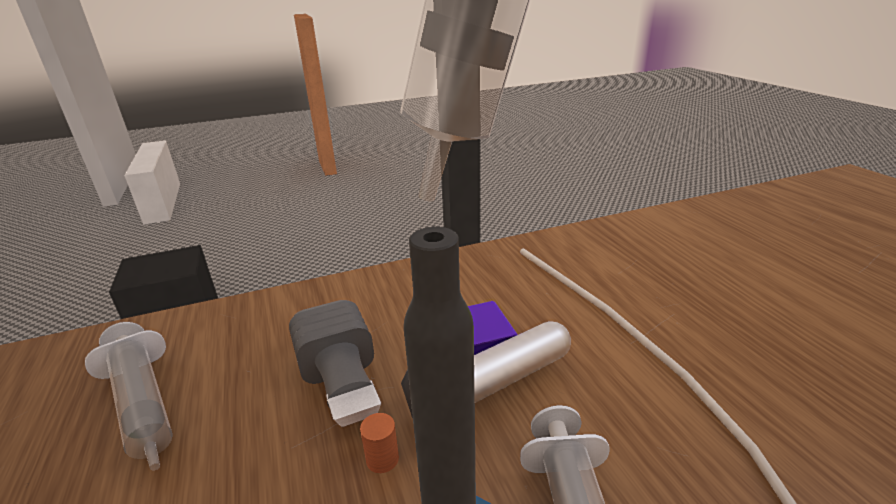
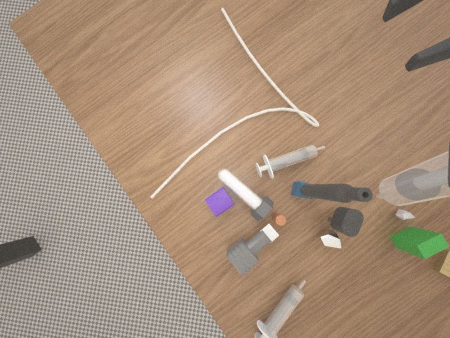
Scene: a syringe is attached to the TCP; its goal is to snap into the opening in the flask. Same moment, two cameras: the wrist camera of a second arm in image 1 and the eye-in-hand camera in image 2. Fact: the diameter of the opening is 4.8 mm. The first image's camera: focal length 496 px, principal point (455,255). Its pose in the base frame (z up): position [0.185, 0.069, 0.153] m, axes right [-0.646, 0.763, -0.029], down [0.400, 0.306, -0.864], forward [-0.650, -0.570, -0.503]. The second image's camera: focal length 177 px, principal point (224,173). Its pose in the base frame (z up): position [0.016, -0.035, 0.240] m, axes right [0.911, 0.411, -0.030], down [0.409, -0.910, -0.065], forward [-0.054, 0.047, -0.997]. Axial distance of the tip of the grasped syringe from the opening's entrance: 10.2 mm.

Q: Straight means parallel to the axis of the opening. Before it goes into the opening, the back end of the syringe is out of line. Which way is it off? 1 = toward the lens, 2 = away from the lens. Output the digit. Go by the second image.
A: 1
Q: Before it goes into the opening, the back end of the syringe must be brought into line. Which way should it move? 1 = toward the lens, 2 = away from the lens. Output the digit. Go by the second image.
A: 2
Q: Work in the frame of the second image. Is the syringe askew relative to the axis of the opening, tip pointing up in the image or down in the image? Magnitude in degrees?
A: Down, 14°
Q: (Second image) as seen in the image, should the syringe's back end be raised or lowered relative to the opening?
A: it should be lowered.
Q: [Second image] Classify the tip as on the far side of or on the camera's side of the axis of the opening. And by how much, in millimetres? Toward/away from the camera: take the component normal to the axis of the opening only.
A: Far side, 1.8 mm
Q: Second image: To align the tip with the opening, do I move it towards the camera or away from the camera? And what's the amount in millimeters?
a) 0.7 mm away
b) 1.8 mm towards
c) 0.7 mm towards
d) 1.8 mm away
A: b
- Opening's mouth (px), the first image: (433,237)
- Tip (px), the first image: (426,198)
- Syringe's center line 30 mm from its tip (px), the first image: (464,49)
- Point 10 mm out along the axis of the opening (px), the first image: (431,195)
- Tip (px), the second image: (379,196)
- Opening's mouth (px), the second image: (365,194)
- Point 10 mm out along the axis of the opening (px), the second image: (376,195)
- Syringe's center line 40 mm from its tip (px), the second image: (430,180)
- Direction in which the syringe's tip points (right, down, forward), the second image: [0.18, 0.32, 0.93]
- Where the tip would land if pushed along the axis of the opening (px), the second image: (368,195)
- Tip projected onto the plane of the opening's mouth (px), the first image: (428,240)
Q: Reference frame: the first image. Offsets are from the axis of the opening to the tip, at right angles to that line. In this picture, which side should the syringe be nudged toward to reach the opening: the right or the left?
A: It should be nudged toward the right.
